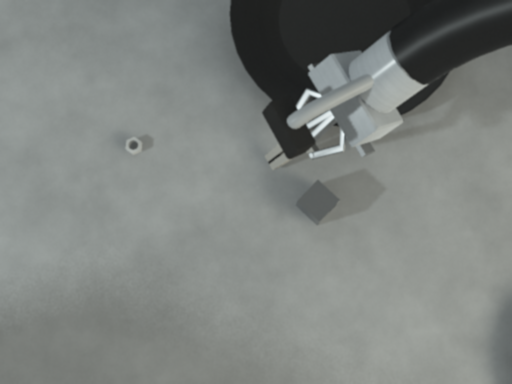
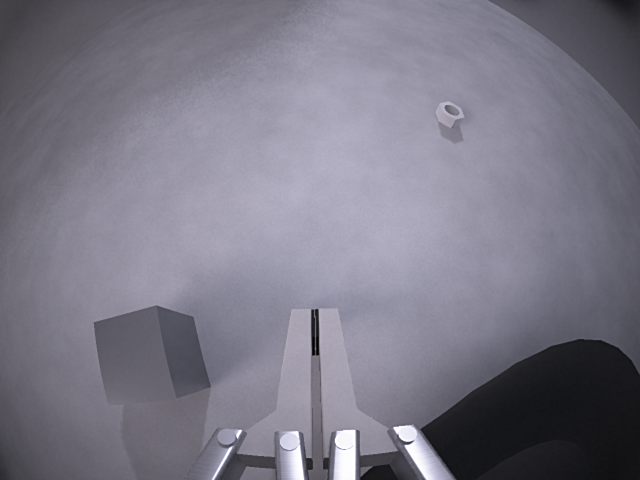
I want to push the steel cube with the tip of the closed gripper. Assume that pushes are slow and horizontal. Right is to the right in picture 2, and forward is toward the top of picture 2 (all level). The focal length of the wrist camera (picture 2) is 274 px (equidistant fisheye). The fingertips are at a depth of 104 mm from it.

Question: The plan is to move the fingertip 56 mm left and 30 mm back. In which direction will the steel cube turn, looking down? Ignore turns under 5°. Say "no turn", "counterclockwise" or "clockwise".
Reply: clockwise
